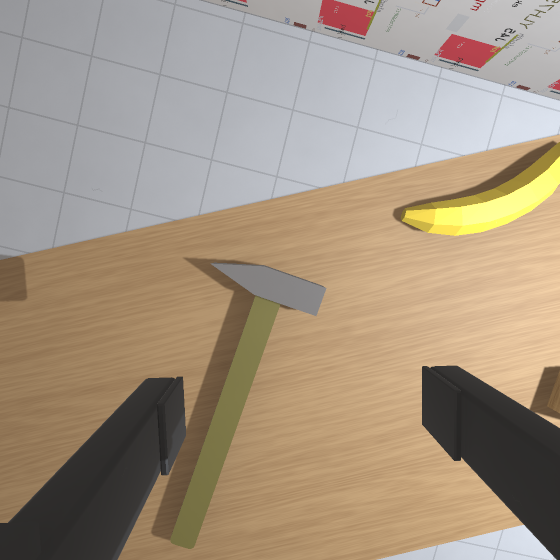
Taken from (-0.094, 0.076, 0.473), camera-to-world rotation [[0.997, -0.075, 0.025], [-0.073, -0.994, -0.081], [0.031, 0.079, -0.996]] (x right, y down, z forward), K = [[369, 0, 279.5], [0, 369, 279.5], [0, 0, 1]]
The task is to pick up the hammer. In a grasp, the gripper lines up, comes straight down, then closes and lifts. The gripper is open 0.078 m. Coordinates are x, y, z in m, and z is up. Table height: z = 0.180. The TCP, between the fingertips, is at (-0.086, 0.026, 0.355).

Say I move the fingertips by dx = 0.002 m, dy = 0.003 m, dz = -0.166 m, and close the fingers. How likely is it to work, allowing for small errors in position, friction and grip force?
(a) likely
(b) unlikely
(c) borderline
c
